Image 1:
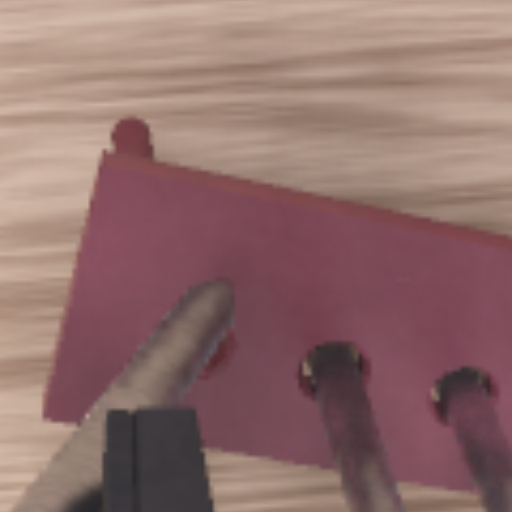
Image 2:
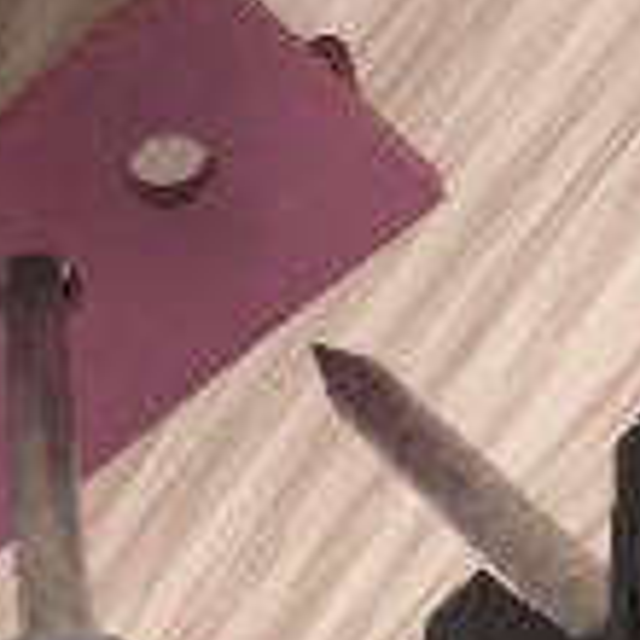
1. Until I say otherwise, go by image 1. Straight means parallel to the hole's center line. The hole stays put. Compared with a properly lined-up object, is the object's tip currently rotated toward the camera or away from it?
The tip is rotated 12° away from the camera.
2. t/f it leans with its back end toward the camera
true
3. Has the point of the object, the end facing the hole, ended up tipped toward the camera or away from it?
Away from it
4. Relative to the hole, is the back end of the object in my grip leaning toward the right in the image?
No
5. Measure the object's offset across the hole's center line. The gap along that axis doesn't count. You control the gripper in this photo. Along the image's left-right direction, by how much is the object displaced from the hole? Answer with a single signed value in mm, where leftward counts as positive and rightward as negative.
-4.6 mm
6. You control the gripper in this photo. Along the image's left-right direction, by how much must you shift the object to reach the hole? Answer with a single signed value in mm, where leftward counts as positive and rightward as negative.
+4.6 mm
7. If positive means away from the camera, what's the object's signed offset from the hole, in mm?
-14.5 mm
